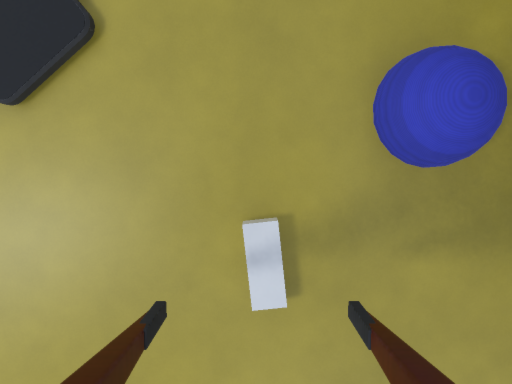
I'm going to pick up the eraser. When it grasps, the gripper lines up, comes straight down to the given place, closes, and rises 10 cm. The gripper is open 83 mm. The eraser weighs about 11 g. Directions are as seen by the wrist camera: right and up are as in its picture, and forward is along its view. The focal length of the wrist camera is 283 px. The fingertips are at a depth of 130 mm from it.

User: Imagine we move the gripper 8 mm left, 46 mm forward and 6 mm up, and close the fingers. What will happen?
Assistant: It's held firmly, and lifts cleanly.
